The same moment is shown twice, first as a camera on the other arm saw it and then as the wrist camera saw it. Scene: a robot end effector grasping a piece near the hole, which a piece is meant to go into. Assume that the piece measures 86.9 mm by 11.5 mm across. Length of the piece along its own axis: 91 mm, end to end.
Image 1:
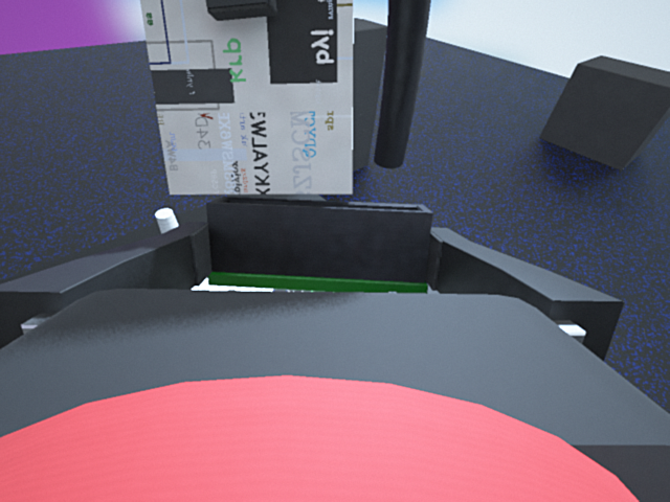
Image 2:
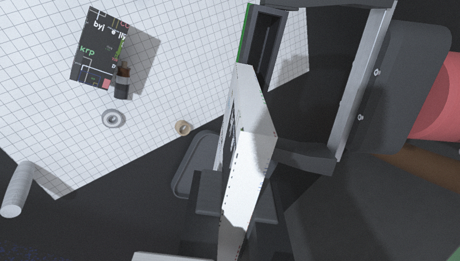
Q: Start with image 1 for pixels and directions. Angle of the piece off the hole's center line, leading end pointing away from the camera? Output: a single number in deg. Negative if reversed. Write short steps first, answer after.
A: Leading end at [262, 192]
50 mm back along its center line: [254, 79]
If it were straight, that would be at [259, 78]
The difference has a component of 0.3 px farther from the camera
At about 0.5 px/mm, that's 0.3 / 0.5 = 0.6 mm
Its rear end leans asin(0.6 / 50) = 1° that way, so its leading end points closer to the camera
=> -1
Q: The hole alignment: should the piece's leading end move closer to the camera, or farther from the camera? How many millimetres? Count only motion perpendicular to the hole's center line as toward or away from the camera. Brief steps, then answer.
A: Image 1: leading end at [262, 192], hole at [320, 203]
Image 2: leading end at [230, 124], hole at [253, 86]
Let g be the gap along the axis, d the offset away from image 1's camera, and s the offset to the right in image 1
s ≈ -26.8 mm
In image 1 it looks 4.6 mm out along the axis: 0.99 g + 0.16 d + 0.01 s = 4.6
In image 2 it looks -24.3 mm across the axis (right is positive): -0.93 d + 0.38 s = -24.3
Solving: g = 2.5 mm, d = 15.2 mm
=> Closer, 15.2 mm
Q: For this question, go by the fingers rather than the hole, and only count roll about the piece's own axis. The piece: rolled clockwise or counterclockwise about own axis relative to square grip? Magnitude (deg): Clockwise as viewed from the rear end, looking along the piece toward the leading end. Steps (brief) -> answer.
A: Across its leading end, its midline runs from [176, 193] to [352, 192]
Square in the fingers, that would run from [176, 193] to [352, 192]
So it's rolled about 0°
=> 0°
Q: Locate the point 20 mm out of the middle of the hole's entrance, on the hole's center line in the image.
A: [321, 158]
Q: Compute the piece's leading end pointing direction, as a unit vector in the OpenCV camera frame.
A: [0.01, 0.96, 0.29]
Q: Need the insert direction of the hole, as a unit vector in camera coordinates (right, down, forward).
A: [-0.03, 0.96, 0.29]
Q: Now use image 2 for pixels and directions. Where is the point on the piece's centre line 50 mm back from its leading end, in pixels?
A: [230, 166]
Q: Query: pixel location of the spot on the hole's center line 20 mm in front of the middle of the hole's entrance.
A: [256, 95]
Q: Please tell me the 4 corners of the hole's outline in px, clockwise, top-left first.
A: [259, 12], [281, 17], [248, 144], [230, 141]
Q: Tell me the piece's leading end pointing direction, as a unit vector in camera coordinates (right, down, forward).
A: [0.00, -0.48, 0.88]
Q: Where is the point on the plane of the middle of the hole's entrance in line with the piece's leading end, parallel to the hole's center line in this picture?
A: [230, 122]
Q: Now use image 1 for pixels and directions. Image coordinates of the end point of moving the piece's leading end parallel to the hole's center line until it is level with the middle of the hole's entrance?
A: [262, 198]
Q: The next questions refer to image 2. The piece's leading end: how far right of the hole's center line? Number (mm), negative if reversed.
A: -19.8
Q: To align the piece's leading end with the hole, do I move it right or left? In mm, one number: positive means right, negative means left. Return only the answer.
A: 19.8
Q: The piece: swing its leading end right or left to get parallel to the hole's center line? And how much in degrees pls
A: Left, 1°
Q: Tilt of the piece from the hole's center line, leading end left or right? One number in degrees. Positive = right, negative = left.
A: 1
